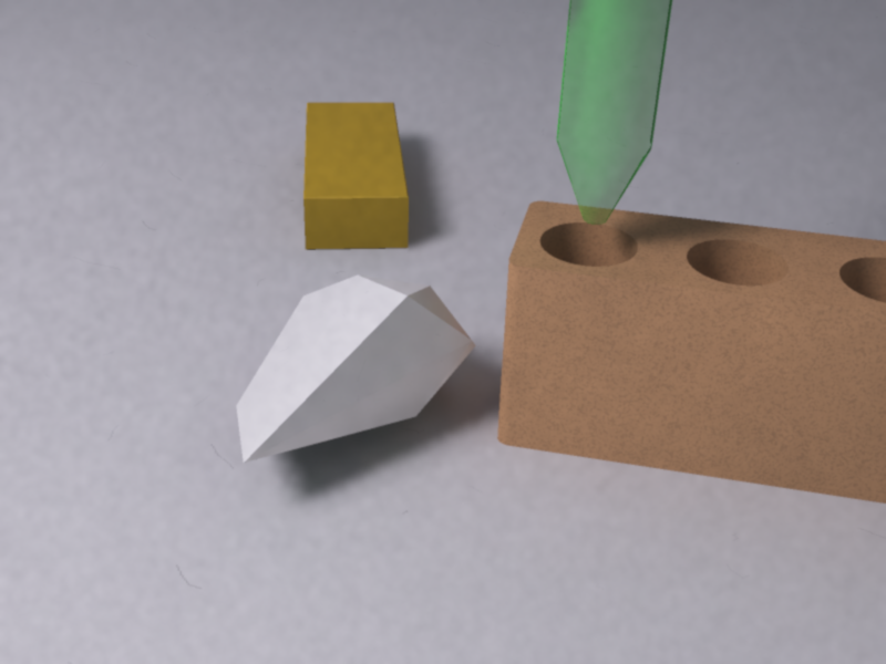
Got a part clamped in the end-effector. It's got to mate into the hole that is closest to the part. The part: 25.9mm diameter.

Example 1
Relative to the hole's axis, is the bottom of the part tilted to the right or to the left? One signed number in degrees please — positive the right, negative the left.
-1
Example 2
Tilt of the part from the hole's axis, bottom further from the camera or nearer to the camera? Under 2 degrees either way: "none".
none
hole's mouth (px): (588, 243)
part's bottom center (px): (594, 219)
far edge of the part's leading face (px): (595, 215)
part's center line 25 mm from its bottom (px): (604, 136)
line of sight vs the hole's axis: 64 degrees
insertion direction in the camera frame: [-0.03, 0.86, 0.52]
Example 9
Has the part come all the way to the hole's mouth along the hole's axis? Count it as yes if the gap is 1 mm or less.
no
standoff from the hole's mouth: 7.6 mm
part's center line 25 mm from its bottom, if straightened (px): (603, 136)
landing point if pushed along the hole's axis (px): (592, 243)
